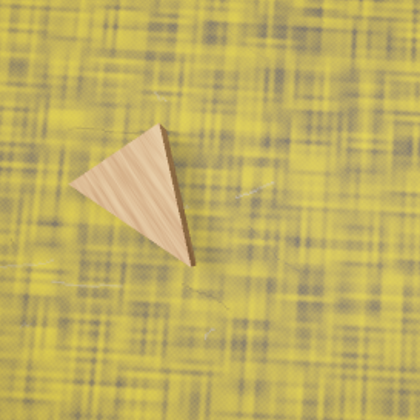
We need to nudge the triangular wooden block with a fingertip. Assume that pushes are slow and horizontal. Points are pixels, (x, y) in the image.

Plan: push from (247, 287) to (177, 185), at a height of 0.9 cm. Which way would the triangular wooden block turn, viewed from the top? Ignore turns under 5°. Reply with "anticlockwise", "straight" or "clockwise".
straight
